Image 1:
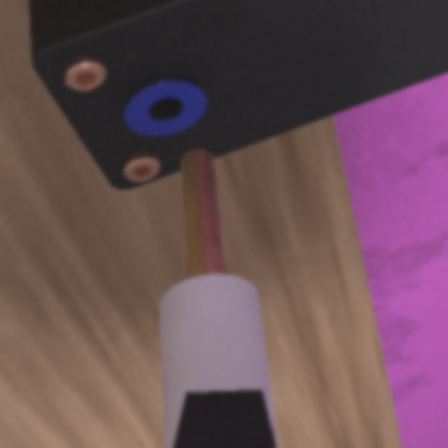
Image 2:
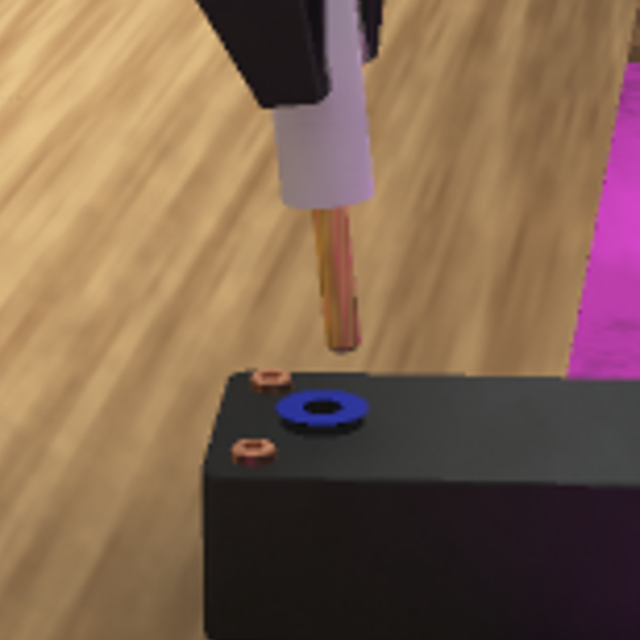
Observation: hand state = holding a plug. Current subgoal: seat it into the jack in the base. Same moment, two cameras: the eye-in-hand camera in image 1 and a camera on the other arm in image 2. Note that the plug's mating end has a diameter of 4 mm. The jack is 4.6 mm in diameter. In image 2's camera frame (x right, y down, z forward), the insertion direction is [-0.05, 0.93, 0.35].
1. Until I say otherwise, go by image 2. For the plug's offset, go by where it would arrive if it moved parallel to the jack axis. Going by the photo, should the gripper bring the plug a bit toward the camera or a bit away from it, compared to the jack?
A bit away from the camera, 1 mm.
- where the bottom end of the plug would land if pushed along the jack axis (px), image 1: (186, 104)
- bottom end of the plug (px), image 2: (344, 349)
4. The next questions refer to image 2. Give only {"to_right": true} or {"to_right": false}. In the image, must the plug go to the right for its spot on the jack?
{"to_right": false}
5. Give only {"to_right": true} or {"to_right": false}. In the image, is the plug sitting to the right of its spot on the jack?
{"to_right": true}
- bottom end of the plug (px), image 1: (197, 155)
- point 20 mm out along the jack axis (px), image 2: (321, 243)
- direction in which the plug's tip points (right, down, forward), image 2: [0.05, 0.95, 0.30]
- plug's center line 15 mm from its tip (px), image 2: (330, 222)
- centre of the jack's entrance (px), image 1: (165, 108)
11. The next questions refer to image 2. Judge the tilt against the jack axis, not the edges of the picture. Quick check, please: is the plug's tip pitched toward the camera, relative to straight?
Yes
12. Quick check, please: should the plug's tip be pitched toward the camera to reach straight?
No
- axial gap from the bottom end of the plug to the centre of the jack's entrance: 8 mm
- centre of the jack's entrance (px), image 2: (322, 407)
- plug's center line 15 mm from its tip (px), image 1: (207, 275)
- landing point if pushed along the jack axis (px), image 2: (344, 410)
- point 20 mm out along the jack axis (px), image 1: (194, 258)
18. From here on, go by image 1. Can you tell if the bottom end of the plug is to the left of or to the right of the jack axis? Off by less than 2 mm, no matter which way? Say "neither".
right
